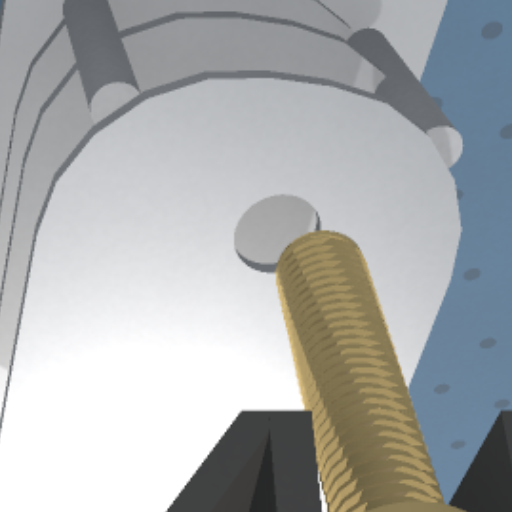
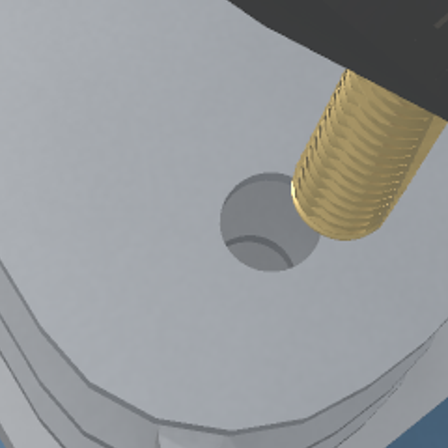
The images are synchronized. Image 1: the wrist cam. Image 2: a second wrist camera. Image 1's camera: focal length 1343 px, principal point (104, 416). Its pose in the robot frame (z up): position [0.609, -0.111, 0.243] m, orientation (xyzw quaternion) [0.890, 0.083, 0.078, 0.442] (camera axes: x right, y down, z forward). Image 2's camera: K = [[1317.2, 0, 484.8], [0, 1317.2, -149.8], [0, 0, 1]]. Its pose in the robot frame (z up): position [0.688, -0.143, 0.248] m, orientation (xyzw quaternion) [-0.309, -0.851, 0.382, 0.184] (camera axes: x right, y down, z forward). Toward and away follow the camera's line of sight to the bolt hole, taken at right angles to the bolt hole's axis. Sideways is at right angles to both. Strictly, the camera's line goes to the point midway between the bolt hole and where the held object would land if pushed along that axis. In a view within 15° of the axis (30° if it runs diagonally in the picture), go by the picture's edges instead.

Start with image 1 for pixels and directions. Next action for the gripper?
Swing the held screw's rear end 6 deg to the right and 3 deg away from the viewer, pivoting on its tip. Move the held screw 2.2 mm to the left and 4.1 mm away from the viewer. Then slide it straight in.

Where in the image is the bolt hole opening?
(277, 234)

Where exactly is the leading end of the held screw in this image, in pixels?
(319, 268)

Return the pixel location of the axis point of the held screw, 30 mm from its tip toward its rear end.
(379, 487)

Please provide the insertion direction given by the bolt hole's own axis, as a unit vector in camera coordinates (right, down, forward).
[-0.12, -0.60, 0.79]

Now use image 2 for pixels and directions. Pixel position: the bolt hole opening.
(271, 221)

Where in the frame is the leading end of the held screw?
(340, 193)

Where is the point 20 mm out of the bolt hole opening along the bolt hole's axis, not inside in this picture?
(309, 119)

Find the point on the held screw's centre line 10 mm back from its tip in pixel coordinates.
(377, 128)

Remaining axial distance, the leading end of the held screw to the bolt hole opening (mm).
14.3 mm

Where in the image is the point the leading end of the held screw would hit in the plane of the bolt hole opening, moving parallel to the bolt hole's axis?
(310, 259)

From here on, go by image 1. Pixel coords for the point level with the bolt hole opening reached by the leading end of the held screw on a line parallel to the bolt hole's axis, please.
(282, 191)
